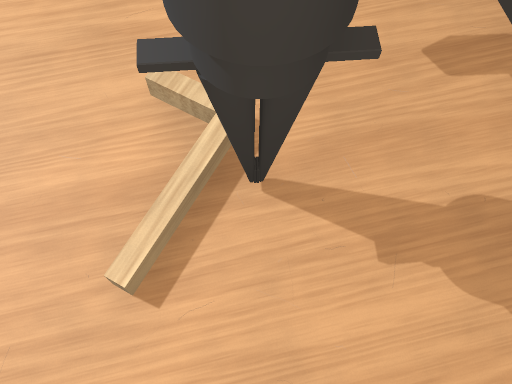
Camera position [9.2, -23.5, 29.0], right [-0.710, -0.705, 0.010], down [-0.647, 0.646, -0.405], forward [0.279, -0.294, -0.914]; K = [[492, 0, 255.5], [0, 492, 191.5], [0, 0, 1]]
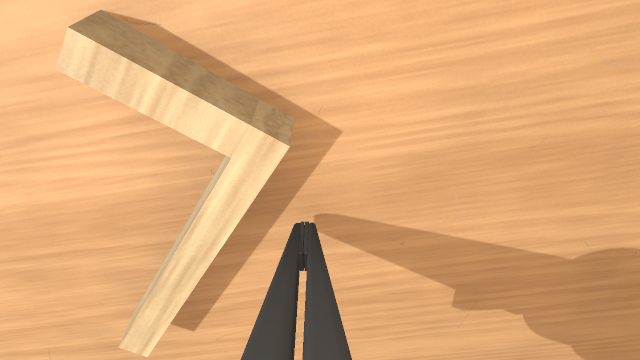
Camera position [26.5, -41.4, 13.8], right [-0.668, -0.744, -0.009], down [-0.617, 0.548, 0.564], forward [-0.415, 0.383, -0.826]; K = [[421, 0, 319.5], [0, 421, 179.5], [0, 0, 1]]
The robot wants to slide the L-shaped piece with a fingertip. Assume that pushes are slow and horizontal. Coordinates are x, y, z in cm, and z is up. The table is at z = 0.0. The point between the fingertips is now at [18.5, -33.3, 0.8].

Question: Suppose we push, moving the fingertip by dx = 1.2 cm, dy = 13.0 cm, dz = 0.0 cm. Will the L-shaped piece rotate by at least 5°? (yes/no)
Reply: yes

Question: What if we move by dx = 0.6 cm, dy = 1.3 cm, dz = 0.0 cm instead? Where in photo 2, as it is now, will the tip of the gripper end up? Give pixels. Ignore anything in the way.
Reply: [272, 237]
